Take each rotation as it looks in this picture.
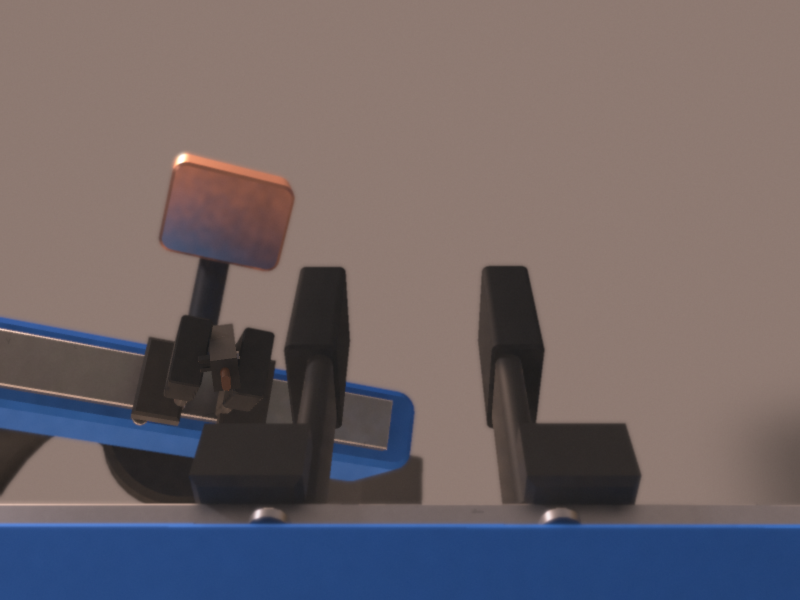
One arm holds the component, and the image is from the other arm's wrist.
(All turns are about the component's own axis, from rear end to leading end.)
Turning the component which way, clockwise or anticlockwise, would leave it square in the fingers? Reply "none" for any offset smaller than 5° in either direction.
Clockwise
